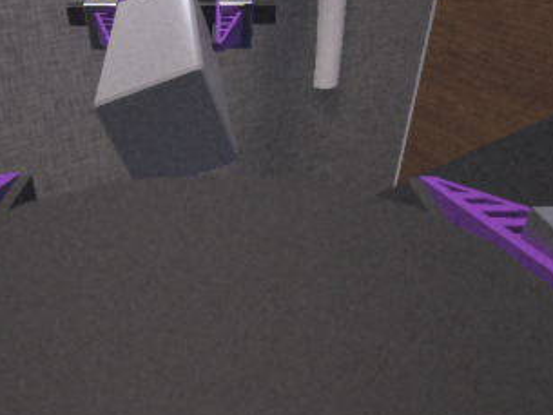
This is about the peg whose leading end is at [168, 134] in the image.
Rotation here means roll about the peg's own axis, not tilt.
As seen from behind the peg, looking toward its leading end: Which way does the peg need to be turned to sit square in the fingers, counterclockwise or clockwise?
counterclockwise

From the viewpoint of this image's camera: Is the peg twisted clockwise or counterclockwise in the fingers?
counterclockwise

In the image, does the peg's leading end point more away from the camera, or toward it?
toward
